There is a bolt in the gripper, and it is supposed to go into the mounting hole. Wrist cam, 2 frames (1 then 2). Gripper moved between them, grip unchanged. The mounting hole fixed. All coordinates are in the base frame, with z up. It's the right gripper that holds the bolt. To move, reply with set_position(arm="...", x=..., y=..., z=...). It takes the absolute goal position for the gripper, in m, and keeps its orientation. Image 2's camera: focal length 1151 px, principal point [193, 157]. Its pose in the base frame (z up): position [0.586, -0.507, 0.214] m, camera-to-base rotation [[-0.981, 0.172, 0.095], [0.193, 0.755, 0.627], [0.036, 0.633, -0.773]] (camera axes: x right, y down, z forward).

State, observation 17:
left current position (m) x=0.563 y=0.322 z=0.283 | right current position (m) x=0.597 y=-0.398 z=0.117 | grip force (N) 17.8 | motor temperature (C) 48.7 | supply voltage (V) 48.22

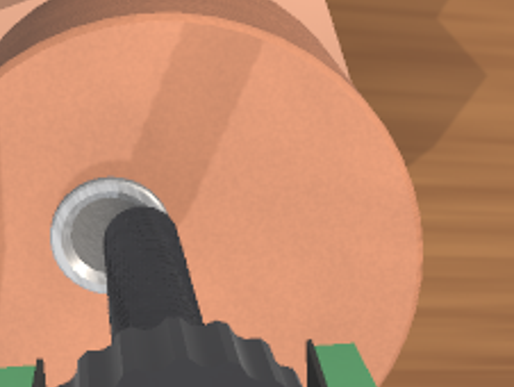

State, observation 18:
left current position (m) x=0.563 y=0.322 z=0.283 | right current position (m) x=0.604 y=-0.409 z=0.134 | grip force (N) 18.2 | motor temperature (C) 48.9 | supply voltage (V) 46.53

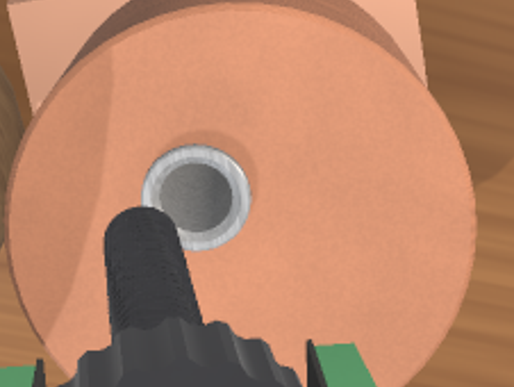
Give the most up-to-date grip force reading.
18.2 N
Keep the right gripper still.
set_position(arm="right", x=0.604, y=-0.409, z=0.134)
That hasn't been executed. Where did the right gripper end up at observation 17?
x=0.597 y=-0.398 z=0.117
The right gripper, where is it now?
x=0.604 y=-0.409 z=0.134
